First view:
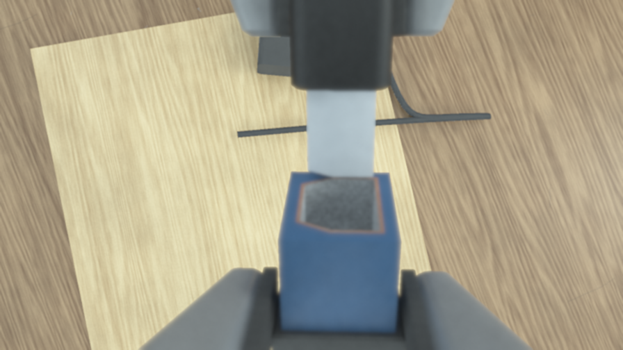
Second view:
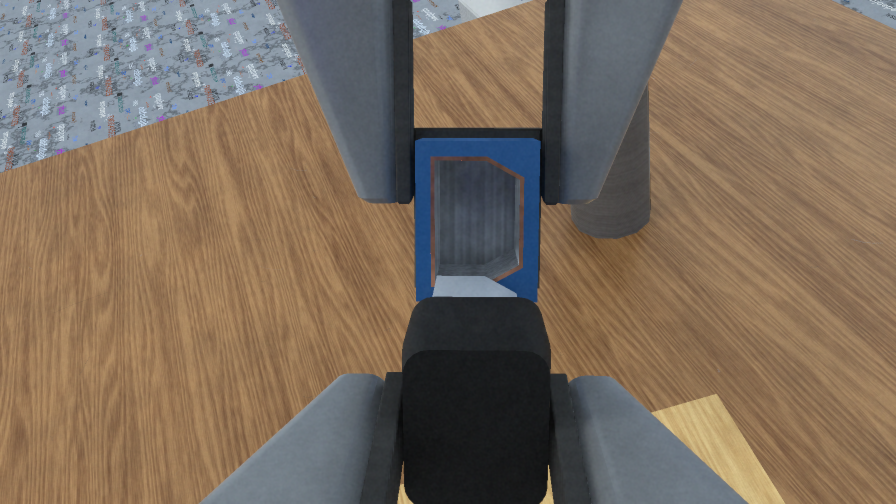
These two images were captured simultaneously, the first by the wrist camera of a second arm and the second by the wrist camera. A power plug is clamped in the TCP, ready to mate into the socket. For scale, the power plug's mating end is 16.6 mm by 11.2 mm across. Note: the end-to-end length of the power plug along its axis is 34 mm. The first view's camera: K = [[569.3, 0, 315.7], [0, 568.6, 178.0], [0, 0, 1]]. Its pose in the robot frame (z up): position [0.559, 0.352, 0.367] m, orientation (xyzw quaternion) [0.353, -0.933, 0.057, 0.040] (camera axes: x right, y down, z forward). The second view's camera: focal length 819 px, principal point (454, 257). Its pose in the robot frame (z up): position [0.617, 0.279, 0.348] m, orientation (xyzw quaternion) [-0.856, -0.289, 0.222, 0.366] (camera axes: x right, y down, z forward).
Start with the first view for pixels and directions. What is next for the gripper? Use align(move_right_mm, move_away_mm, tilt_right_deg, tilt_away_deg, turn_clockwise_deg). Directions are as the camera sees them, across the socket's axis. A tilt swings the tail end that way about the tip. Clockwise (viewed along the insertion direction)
align(0.0, -15.6, 0, -2, 0)

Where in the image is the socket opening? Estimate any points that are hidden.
(339, 202)

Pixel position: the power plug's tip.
(340, 159)

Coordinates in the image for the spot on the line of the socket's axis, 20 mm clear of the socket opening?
(341, 79)

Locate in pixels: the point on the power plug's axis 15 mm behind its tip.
(340, 78)

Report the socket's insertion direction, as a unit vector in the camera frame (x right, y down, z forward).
[0.01, 0.90, 0.44]

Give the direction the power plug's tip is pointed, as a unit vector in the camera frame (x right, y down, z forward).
[0.01, 0.92, 0.40]

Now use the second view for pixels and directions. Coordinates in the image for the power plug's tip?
(476, 332)

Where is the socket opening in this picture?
(477, 222)

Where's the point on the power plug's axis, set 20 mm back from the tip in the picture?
(476, 383)

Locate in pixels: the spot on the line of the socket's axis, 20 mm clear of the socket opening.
(476, 245)

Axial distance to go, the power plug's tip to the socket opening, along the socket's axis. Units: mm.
0 mm

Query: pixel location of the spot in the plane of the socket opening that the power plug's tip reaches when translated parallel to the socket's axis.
(476, 331)

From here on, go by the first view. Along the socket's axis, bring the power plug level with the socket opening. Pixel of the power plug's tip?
(340, 162)

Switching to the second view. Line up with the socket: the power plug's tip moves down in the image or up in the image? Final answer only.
Up

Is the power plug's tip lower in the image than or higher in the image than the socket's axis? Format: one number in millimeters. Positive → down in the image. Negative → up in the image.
16
